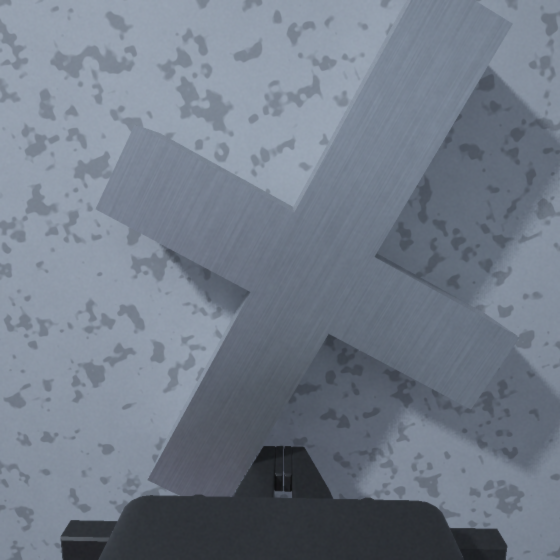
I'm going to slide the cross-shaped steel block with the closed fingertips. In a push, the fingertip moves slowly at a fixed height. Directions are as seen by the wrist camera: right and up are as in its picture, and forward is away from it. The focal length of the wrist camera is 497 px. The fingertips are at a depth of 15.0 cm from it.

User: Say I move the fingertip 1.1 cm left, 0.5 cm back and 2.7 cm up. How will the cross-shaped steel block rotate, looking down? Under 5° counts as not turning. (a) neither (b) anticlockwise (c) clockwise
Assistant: c

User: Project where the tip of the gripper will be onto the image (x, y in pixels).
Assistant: [246, 367]

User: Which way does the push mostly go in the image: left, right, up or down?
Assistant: up
